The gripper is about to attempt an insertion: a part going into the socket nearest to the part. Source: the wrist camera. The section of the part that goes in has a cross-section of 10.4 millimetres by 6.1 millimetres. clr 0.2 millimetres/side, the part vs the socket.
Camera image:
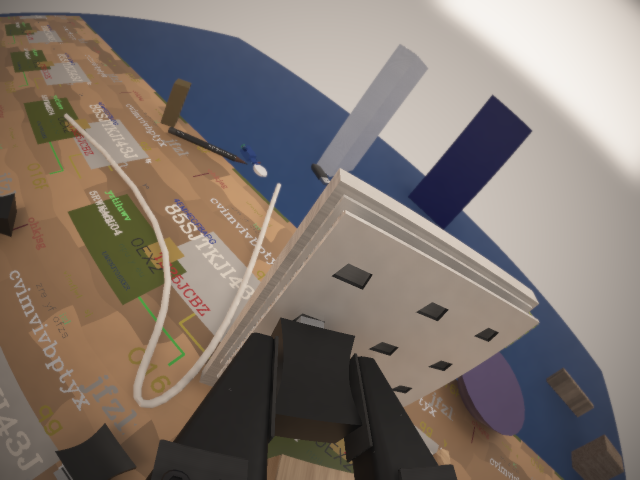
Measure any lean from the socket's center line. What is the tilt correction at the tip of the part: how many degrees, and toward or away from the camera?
2° toward the camera

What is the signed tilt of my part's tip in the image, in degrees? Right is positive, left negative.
-2°

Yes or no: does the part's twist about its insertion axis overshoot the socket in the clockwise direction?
No
